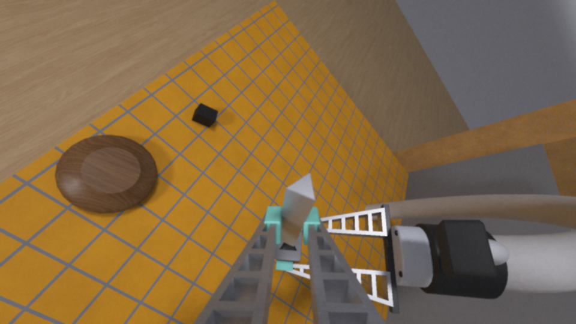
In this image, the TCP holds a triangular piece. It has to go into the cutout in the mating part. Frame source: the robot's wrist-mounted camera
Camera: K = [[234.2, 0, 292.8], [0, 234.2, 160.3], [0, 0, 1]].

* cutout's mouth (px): (288, 244)
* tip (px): (287, 238)
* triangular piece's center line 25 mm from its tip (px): (290, 229)
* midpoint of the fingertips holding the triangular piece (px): (292, 217)
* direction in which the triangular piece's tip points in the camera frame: [-0.10, 0.52, 0.85]
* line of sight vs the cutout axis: 6°
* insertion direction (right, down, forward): [-0.01, 0.43, 0.90]

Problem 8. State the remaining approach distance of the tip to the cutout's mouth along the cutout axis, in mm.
Hard to tell when looking along the axis: probably 40 to 64 mm. A look from the side would help.
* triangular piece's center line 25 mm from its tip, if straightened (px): (286, 233)
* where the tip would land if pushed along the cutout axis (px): (288, 244)
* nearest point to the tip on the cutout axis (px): (287, 237)

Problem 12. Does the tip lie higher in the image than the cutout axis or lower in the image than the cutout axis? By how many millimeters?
lower, 0.3 mm

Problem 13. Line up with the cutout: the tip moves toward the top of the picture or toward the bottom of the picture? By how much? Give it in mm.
up, 0.3 mm

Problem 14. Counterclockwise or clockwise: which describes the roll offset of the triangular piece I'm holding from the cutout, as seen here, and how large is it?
Clockwise, 18°.

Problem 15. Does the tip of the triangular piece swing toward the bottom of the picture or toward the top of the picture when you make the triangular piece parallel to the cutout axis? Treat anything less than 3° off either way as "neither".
up

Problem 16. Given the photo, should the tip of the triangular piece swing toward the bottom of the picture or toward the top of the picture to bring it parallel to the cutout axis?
up

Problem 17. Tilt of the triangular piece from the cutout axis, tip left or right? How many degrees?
left, 5°

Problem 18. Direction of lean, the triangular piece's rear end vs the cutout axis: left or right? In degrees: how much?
right, 5°
